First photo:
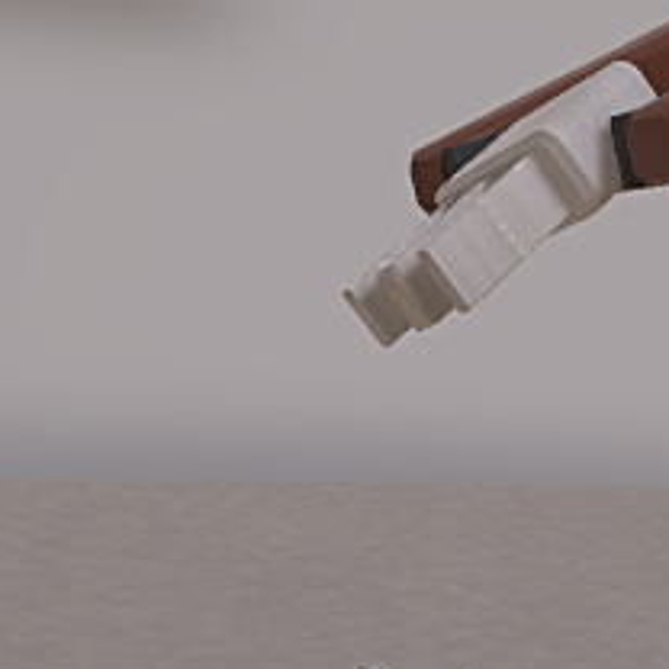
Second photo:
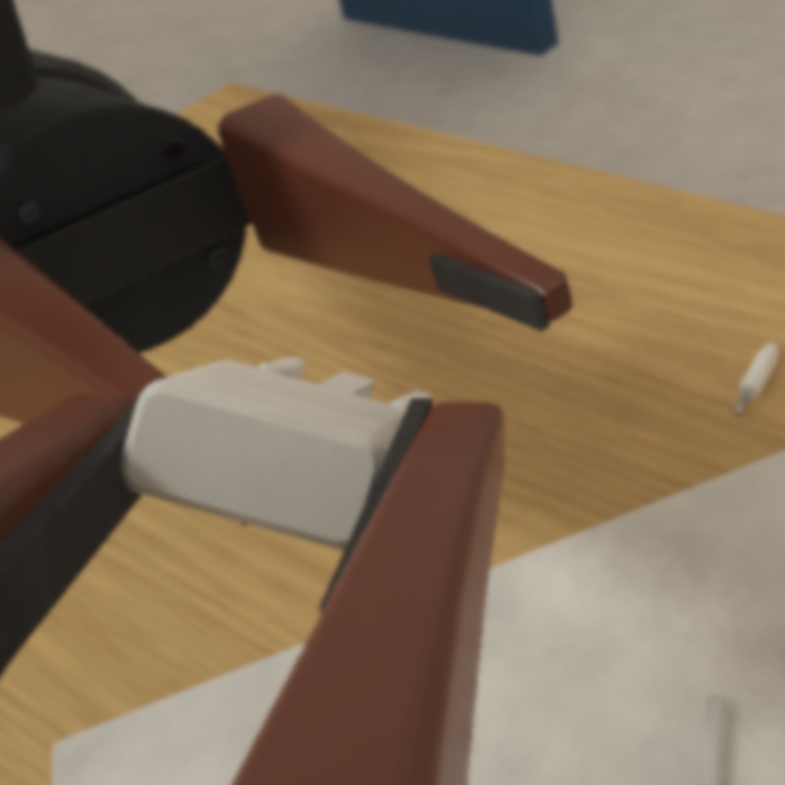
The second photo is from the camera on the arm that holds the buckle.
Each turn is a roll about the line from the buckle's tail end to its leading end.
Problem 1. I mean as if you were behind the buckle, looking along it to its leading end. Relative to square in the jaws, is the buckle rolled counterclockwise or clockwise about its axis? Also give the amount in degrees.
clockwise, 14 degrees

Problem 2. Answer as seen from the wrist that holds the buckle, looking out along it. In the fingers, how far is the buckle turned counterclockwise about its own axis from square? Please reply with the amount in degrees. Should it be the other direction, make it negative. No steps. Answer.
-14

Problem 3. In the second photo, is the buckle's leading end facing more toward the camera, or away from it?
away

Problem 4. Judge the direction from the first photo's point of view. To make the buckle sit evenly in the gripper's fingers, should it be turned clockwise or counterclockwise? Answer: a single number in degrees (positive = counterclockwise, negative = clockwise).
-14

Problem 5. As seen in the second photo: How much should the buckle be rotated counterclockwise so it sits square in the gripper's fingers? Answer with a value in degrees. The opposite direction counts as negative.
+14
